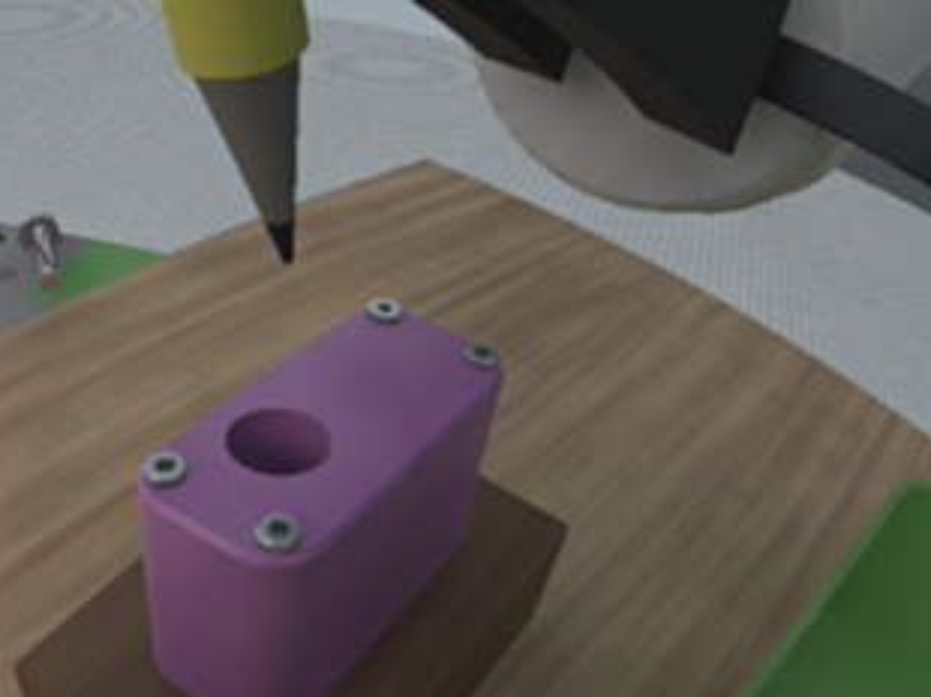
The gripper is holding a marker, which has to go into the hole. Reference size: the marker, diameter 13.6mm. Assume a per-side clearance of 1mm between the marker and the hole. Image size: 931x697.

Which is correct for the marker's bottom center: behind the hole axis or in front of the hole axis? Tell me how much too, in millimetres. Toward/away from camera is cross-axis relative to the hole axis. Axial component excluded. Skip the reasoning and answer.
In front, 1 mm
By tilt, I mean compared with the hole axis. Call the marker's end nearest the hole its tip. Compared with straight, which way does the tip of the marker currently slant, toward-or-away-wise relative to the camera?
Away from the camera
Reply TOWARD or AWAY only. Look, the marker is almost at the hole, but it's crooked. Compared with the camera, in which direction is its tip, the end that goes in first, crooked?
AWAY
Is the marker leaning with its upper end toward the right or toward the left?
Its upper end is leaning toward the left.
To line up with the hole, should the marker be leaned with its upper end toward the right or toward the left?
Its upper end should be leaned toward the right.
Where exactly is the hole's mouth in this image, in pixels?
(278,440)
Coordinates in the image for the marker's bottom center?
(287,261)
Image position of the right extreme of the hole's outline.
(332,444)
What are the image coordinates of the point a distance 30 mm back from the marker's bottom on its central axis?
(243,51)
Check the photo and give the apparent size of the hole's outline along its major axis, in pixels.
108 px
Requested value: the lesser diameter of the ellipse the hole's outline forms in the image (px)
67 px
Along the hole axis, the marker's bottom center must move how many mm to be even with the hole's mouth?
30 mm
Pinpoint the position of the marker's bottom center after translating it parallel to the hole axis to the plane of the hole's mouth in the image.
(277,444)
